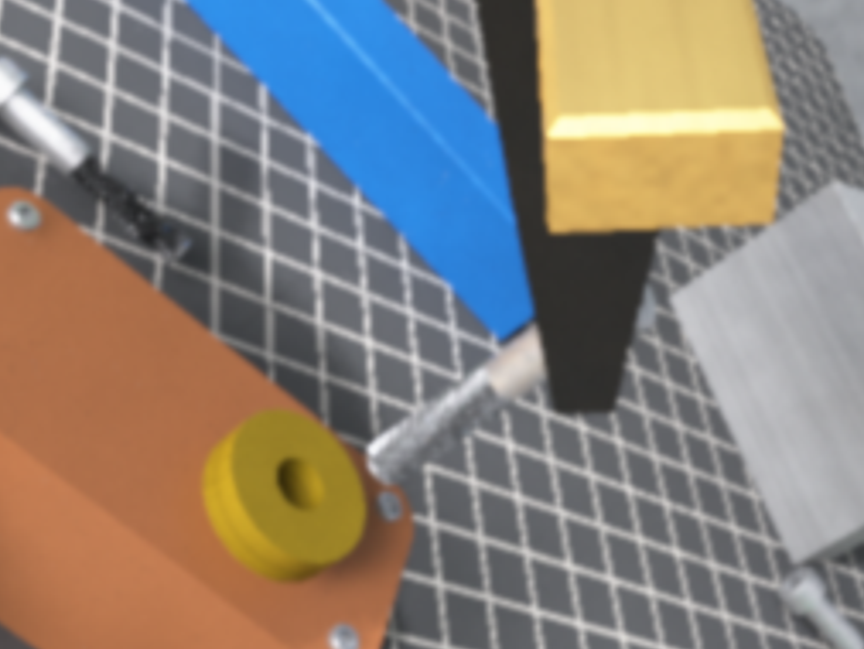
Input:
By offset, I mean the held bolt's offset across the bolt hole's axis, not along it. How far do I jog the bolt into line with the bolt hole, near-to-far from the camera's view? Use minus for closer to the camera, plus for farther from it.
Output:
+1.6 mm
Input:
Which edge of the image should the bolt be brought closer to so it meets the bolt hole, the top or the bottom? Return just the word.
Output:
top
